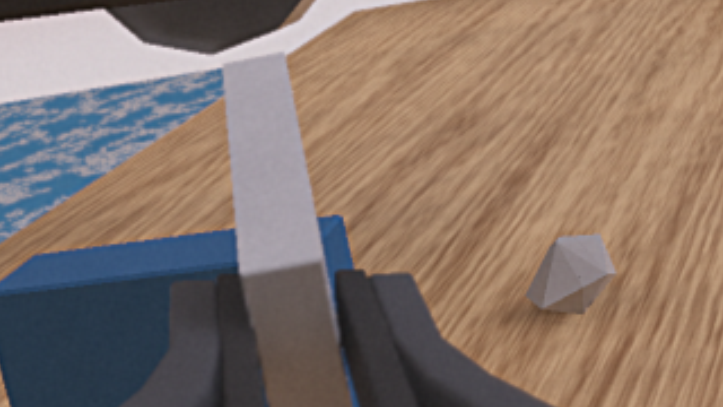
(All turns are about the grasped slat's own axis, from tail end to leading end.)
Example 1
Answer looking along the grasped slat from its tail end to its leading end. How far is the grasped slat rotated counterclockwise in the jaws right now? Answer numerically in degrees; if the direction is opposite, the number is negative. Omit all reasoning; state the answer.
10

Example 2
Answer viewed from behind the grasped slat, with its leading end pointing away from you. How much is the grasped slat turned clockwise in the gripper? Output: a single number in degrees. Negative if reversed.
-10

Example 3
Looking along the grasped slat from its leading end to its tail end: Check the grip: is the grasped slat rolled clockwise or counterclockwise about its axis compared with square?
clockwise

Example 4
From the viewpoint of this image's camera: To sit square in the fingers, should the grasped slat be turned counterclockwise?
no
